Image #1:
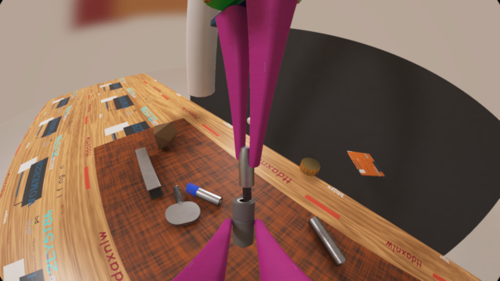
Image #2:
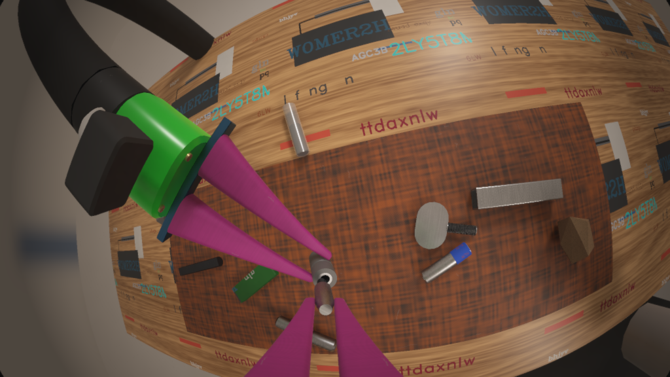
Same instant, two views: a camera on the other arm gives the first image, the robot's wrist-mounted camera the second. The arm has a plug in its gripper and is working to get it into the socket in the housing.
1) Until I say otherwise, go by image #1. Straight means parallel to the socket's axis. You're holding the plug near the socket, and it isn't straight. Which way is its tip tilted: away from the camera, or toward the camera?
away
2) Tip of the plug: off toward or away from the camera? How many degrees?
Away, 6°
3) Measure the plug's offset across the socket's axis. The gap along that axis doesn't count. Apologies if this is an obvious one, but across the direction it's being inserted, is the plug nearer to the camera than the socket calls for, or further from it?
nearer
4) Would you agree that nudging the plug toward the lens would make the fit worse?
Yes
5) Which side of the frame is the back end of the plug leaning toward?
Left
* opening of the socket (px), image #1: (243,200)
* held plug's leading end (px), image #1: (247,199)
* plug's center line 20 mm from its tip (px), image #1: (246,171)
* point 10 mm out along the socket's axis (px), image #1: (244,186)
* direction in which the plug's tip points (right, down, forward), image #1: [0.01, 0.99, 0.15]
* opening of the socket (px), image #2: (325,279)
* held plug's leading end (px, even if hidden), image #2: (321,281)
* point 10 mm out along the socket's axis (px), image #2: (327,287)
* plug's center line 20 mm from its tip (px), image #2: (323,296)
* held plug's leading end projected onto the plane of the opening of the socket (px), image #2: (321,281)
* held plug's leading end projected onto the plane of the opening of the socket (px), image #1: (247,201)
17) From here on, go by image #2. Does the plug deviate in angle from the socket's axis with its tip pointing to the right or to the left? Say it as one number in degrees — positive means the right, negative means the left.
2
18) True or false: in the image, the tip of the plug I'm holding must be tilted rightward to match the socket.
False
